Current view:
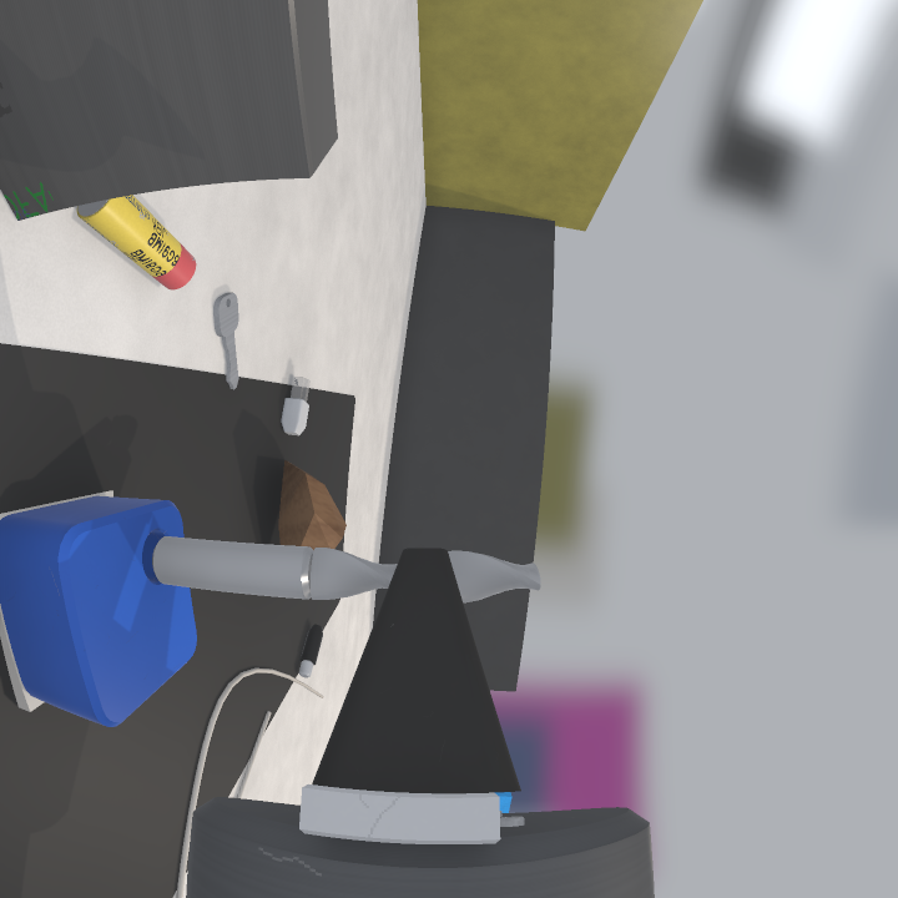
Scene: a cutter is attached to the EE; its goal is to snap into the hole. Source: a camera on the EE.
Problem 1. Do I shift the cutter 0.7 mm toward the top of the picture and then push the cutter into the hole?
Yes. It's already straight, so go ahead.
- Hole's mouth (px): (158, 556)
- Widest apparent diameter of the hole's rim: 51 px
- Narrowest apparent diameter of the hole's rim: 28 px
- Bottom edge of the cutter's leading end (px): (161, 578)
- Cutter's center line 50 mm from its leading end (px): (339, 574)
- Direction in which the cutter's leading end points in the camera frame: [-1.00, -0.01, -0.03]
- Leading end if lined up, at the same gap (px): (163, 557)
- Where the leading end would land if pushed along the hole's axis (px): (157, 559)
